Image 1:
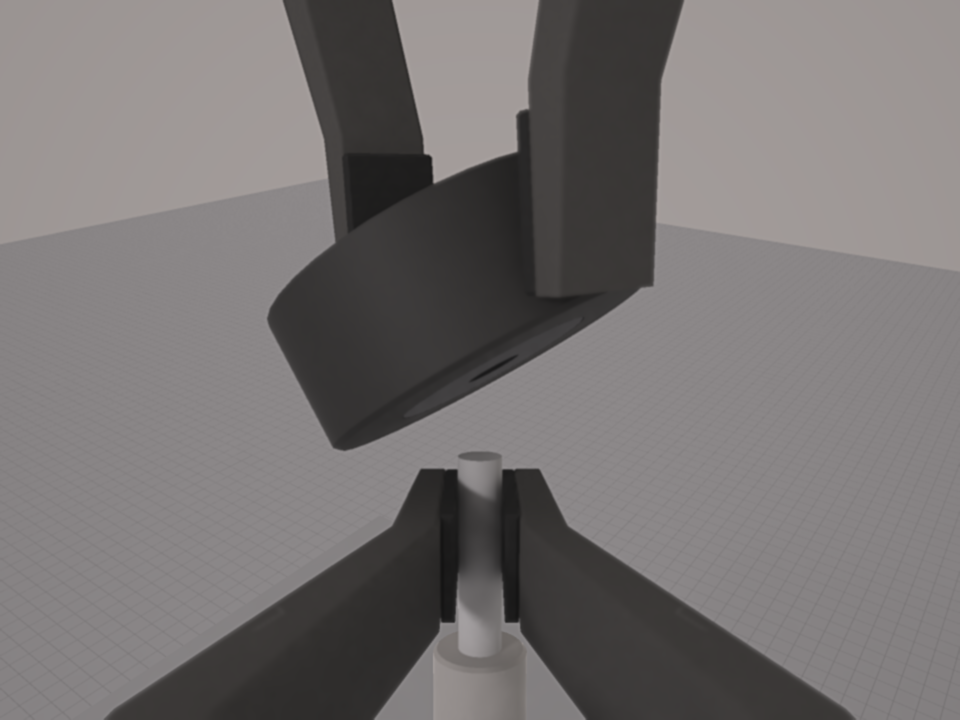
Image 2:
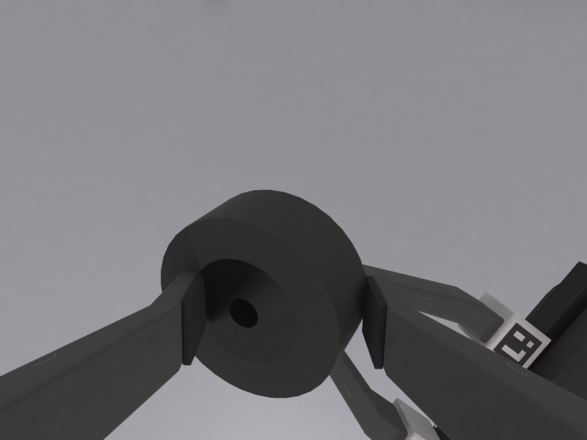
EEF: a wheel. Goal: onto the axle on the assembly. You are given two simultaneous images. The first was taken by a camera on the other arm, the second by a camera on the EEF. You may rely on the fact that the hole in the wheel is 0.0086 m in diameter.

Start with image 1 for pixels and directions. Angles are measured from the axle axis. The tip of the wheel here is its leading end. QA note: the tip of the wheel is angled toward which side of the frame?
Right

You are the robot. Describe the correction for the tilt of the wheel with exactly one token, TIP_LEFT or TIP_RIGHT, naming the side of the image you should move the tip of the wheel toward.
TIP_LEFT

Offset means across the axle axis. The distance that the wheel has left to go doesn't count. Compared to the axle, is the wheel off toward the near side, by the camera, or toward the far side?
Toward the near side, 3.1 mm.

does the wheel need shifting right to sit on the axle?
no

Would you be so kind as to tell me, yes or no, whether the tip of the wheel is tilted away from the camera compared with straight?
No
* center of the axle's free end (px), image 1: (480, 456)
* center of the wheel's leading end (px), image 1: (493, 368)
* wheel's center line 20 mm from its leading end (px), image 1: (429, 253)
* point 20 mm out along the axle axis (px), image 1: (480, 327)
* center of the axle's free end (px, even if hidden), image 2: (269, 262)
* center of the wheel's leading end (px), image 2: (281, 274)
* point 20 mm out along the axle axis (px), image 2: (267, 279)
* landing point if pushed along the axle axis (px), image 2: (281, 263)
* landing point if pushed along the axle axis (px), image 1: (493, 460)

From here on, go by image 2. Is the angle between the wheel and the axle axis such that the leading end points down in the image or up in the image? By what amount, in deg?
up, 15°

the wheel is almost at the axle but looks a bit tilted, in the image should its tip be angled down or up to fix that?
its tip should be angled down.
